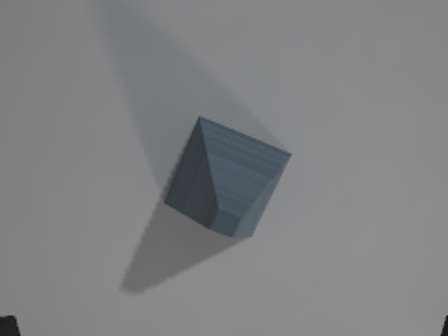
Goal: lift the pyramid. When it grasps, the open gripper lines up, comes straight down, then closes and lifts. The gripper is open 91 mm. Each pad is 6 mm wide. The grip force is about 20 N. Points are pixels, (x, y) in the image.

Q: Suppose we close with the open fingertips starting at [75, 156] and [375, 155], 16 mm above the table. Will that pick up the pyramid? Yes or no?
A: No
